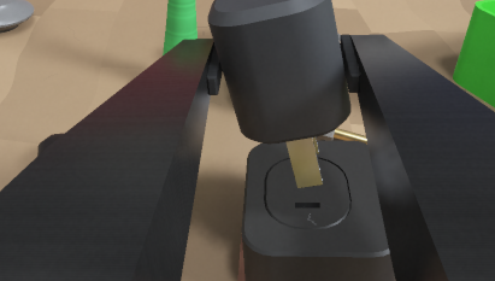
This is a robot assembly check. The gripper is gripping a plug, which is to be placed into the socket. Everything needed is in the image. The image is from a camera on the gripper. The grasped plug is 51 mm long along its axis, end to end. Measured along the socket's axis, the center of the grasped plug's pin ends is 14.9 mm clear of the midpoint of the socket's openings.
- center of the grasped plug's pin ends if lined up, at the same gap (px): (306, 148)
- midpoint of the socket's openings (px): (306, 189)
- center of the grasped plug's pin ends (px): (309, 169)
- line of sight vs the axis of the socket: 48 degrees
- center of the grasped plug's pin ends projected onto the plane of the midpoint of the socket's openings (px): (308, 212)
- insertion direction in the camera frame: [0.06, 0.88, 0.48]
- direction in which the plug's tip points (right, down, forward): [0.25, 0.87, 0.42]

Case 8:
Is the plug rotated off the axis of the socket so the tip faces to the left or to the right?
right

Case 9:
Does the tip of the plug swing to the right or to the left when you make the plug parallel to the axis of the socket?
left

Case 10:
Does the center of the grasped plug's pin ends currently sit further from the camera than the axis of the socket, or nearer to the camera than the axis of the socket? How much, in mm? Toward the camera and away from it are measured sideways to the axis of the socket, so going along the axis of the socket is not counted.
8.9 mm nearer

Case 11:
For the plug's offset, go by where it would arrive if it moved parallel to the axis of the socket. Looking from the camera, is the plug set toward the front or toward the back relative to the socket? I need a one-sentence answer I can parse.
It is set toward the front.
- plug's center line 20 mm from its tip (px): (293, 105)

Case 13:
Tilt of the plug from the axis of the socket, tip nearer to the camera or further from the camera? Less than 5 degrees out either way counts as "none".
none

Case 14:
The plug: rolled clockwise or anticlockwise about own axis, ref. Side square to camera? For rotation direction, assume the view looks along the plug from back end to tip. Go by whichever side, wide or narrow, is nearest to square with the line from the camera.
clockwise
